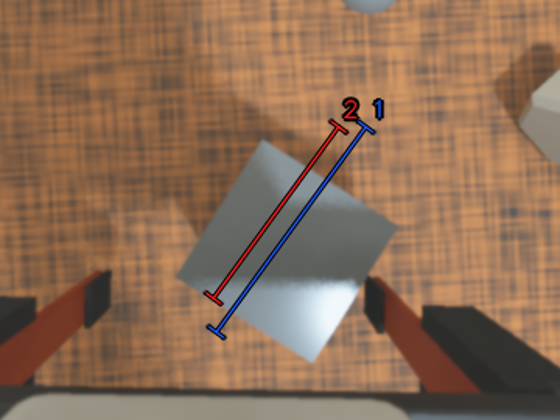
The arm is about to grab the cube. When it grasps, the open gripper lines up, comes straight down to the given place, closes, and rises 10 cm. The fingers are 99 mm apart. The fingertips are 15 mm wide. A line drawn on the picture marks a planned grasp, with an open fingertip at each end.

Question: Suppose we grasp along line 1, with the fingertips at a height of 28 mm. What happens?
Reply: It's held firmly, and lifts cleanly.
